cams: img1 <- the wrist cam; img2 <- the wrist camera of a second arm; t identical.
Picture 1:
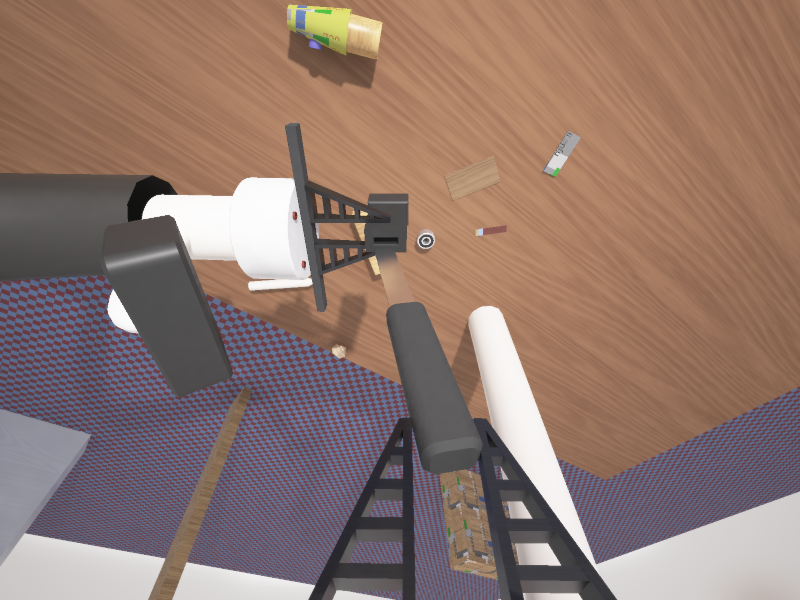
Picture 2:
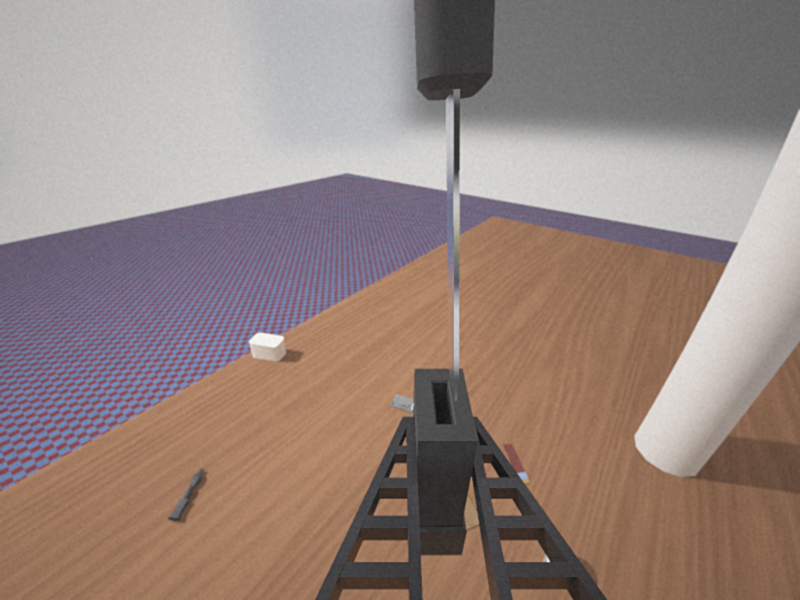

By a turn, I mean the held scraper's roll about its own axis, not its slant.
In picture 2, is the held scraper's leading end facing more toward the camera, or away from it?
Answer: Away
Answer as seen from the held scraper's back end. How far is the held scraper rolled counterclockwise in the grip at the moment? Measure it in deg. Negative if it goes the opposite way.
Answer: 0
